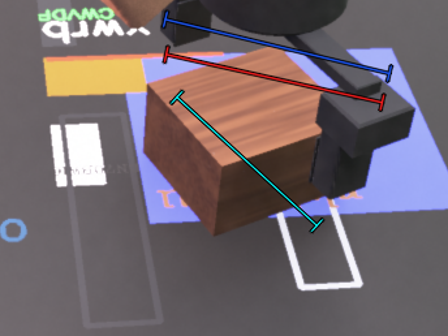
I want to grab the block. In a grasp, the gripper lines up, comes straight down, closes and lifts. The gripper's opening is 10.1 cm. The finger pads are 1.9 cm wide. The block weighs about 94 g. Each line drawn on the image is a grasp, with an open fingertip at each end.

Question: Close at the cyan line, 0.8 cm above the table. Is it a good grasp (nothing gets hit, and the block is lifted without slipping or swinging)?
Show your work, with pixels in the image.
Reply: Open fingertips: (176, 97) and (316, 225)
Way in: clear.
The fingers overlap it by 3.1 cm from their tips.
Width at the pads: 6.2 cm
Once gripped, the pads press on it about 5° from head-on.
Weight: about 94 g
Center of mass: (246, 137), 0.1 cm horizontally from the middle of where it's gripped
The pads can hold that.
Answer: Yes.
